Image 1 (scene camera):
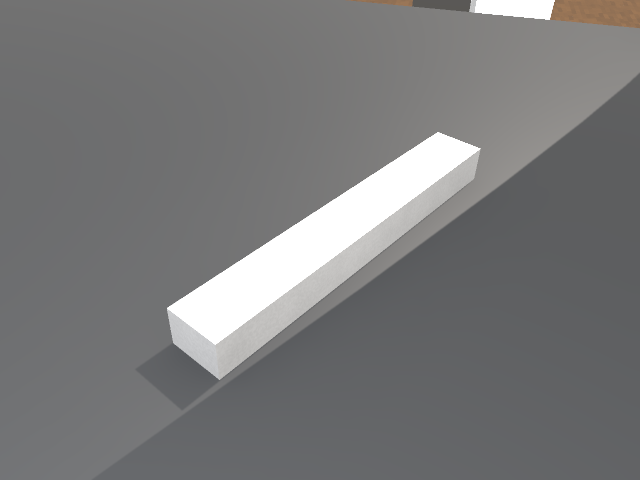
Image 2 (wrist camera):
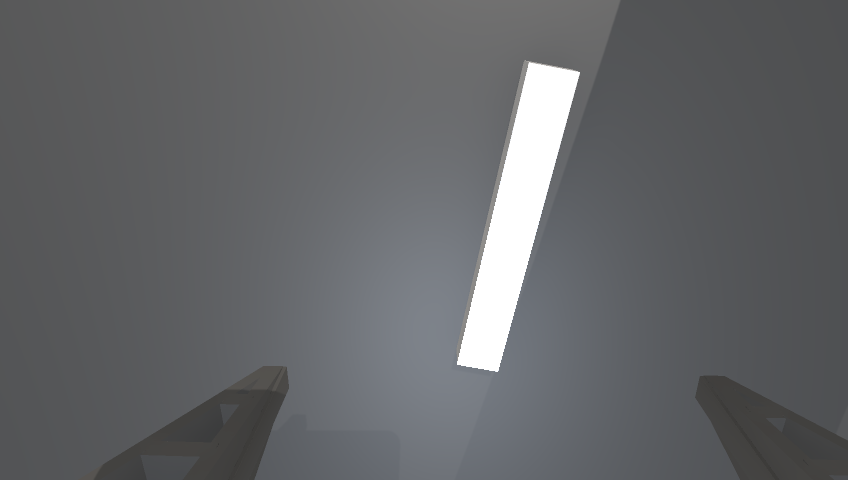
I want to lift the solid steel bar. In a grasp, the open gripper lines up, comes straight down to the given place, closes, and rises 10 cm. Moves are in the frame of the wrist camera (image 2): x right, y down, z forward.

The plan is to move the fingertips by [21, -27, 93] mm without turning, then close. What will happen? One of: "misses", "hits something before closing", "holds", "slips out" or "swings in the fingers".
misses

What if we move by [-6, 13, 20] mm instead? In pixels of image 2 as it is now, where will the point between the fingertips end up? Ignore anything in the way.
[455, 411]

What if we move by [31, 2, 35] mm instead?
[582, 355]
